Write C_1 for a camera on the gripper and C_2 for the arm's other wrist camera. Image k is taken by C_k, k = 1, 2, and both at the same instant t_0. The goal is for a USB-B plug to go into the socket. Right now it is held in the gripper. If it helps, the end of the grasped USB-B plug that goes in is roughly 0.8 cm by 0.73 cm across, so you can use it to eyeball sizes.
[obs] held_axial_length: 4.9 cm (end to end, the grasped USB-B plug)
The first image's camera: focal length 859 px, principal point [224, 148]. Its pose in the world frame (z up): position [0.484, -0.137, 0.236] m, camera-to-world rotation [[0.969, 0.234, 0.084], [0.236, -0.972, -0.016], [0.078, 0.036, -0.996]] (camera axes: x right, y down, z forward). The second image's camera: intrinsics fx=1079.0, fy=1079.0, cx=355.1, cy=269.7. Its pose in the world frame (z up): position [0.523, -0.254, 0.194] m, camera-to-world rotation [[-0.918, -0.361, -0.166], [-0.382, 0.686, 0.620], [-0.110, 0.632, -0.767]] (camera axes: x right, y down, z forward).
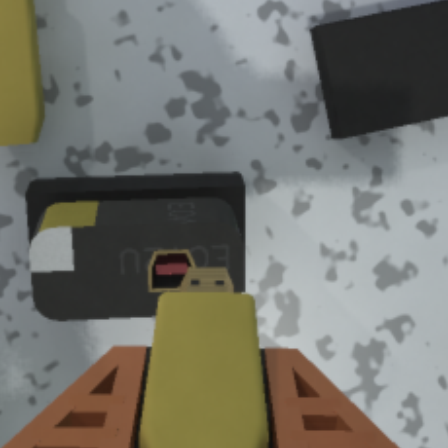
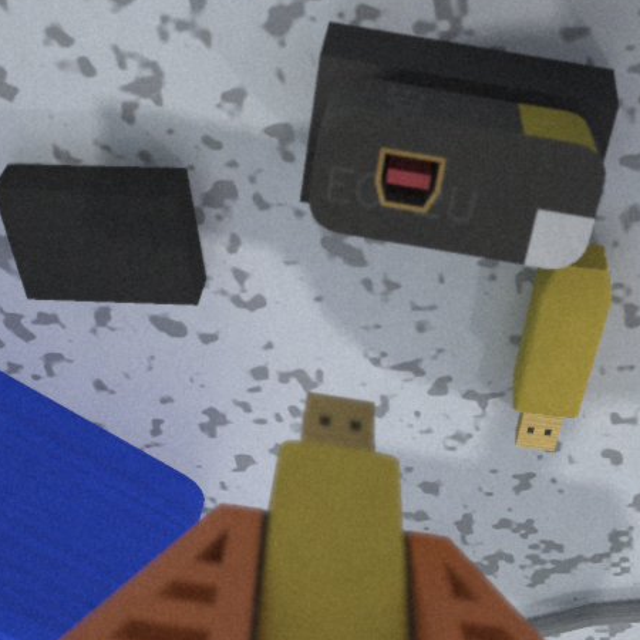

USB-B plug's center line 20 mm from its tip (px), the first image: [205, 354]
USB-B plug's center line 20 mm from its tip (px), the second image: [331, 531]
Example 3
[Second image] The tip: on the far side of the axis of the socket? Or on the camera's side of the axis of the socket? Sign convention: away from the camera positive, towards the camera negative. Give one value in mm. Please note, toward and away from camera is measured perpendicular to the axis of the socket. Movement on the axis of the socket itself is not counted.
15.2
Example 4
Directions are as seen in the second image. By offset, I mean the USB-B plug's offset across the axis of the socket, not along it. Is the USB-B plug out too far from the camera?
Yes
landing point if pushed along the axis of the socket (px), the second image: [361, 267]
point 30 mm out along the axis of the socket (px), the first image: [176, 342]
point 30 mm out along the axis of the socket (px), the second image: [400, 268]
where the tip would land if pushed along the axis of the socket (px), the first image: [193, 198]
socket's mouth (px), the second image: [408, 181]
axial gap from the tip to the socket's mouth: 42.4 mm
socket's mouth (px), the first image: [172, 270]
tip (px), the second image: [336, 420]
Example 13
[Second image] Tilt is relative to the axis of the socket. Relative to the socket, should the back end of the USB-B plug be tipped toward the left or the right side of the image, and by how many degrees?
Toward the left side, 4 degrees
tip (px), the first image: [206, 289]
